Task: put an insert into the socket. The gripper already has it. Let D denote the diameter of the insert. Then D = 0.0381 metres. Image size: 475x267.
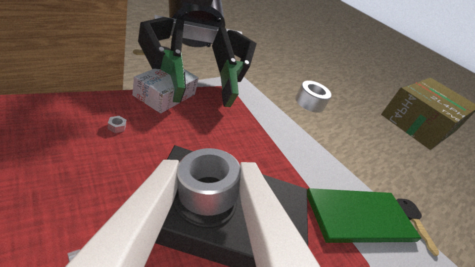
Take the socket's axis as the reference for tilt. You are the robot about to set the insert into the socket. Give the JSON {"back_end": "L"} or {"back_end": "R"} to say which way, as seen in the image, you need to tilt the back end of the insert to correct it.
{"back_end": "R"}
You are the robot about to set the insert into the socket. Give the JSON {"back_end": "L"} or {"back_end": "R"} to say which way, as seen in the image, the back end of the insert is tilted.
{"back_end": "L"}
